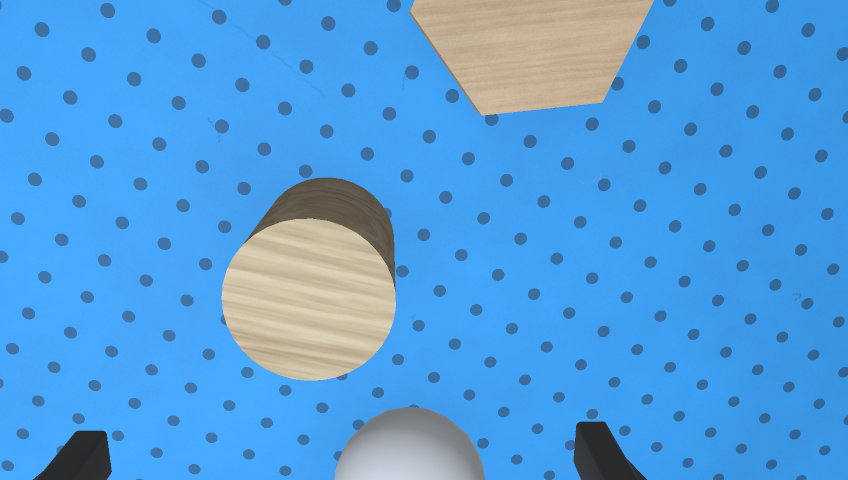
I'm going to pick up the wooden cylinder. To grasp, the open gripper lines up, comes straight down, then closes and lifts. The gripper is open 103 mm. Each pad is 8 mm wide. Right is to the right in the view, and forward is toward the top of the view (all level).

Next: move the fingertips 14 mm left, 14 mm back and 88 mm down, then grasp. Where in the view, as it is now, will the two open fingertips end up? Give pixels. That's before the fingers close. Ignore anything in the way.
(174, 343) and (468, 339)

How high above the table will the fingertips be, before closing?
39 mm

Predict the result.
It slips out as the fingers close.

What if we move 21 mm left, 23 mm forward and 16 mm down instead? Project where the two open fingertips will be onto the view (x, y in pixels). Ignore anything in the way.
(33, 326) and (475, 321)

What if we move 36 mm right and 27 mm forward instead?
(266, 336) and (742, 331)

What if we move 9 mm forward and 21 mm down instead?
(138, 370) and (554, 364)

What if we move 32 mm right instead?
(259, 447) and (713, 438)

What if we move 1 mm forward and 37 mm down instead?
(164, 371) and (539, 365)

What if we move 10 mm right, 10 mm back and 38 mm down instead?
(205, 404) and (571, 398)

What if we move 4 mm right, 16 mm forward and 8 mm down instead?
(132, 366) and (584, 360)
